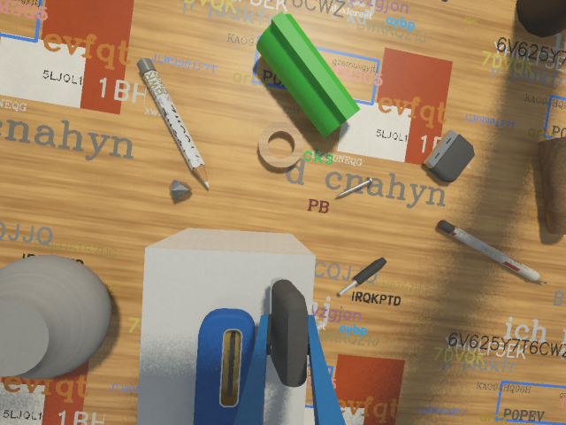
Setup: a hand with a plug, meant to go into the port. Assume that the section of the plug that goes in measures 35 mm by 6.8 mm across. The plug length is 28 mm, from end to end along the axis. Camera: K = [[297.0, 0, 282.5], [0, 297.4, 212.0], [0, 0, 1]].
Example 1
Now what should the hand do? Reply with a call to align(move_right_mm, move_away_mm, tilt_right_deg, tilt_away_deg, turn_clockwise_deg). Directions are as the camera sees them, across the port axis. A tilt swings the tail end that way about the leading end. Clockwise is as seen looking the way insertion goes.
align(-21.5, 25.1, -11, -4, 4)
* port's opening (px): (230, 368)
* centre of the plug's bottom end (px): (277, 314)
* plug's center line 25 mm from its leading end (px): (294, 343)
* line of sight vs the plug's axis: 30 deg
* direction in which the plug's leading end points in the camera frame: [-0.28, -0.12, 0.95]
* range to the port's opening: 15.6 cm
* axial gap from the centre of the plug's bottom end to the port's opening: 2 mm
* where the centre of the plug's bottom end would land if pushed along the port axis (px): (276, 312)
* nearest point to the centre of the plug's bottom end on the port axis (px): (230, 370)
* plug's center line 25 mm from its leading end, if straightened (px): (282, 340)
